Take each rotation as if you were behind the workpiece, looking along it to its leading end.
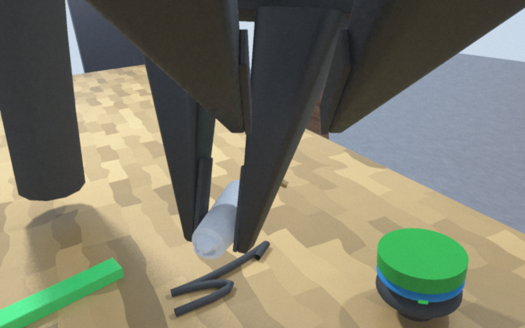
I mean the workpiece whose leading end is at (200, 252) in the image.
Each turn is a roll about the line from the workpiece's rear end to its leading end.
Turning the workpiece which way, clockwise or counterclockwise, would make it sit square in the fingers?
clockwise
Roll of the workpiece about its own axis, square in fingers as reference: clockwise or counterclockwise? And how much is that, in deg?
counterclockwise, 19°
